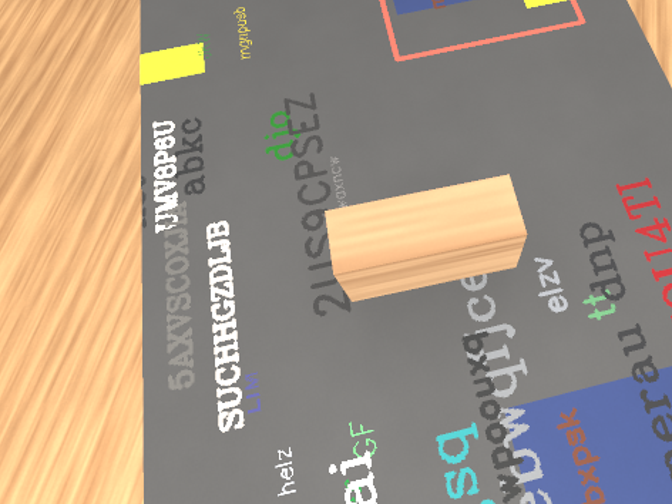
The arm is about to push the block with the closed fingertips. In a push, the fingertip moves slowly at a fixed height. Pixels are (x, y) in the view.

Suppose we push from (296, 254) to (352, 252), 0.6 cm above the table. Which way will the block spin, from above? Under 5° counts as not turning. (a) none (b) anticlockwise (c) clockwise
a
